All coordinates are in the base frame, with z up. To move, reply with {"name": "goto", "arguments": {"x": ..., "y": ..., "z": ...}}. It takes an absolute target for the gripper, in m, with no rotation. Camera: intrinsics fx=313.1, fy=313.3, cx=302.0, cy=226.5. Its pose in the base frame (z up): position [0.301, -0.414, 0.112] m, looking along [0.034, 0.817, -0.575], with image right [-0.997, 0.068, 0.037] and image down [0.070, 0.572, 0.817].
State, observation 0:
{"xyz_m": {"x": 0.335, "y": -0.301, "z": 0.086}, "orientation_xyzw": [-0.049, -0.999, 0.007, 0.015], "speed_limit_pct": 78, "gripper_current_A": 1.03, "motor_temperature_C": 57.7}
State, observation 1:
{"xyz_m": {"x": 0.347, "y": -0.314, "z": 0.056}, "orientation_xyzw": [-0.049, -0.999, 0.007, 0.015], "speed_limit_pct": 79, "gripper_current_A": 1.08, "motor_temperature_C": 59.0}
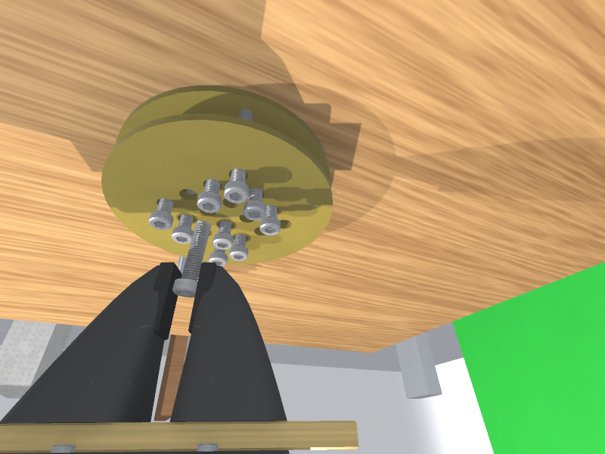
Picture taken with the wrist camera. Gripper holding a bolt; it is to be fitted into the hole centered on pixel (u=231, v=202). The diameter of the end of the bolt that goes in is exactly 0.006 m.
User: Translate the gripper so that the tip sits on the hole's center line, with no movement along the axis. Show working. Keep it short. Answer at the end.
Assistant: Now at {"x": 0.347, "y": -0.314, "z": 0.056}
Move by {"x": -0.007, "y": 0.008, "z": 0.000}
x: 0.347 - 0.007 = 0.340
y: -0.314 + 0.008 = -0.306
z: 0.056 + 0.000 = 0.056
So: {"name": "goto", "arguments": {"x": 0.340, "y": -0.306, "z": 0.056}}
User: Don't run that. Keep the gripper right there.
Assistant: {"name": "goto", "arguments": {"x": 0.347, "y": -0.314, "z": 0.056}}
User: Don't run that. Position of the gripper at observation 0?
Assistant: {"x": 0.335, "y": -0.301, "z": 0.086}
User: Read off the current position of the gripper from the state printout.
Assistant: {"x": 0.347, "y": -0.314, "z": 0.056}
